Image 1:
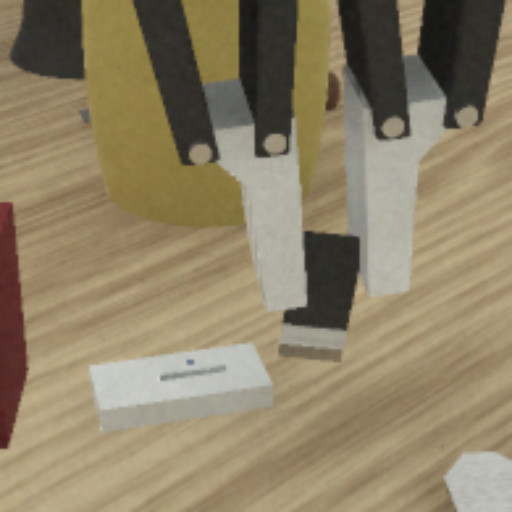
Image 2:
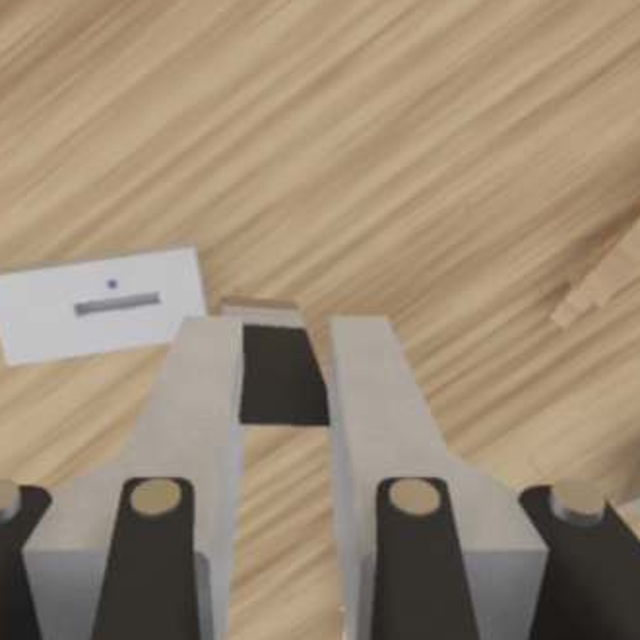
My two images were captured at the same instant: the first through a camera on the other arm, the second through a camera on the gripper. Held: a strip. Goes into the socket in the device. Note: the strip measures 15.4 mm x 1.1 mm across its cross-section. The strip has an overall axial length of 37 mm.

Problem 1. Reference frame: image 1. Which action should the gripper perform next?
Tilt the strip's rear end 6° left and 9° away from the camera, pivoting on its leading end. Roll it 16° counterclockwise, as seen from its rear end. Move the strip 27.8 mm left and 4.2 mm toward the camera. Then guide it straight in.
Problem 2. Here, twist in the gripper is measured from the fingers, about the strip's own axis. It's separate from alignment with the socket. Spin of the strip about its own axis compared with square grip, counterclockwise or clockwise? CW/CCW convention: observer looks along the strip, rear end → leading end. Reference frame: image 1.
clockwise
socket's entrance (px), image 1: [194, 372]
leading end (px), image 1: [309, 357]
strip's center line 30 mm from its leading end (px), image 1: [326, 259]
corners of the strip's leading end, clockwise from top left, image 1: [277, 352], [340, 359], [340, 362], [277, 355]
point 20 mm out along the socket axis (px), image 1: [192, 300]
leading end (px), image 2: [258, 300]
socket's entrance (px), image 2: [117, 304]
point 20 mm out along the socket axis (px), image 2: [97, 346]
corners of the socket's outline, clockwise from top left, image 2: [73, 304], [157, 292], [160, 303], [76, 316]
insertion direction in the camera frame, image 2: [-0.09, -0.33, 0.94]
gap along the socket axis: 1.6 mm
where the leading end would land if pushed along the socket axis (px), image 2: [258, 298]
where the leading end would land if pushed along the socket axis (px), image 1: [309, 363]
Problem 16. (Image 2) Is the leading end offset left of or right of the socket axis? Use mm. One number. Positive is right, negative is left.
27.5
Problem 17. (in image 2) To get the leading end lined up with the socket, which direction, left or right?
left
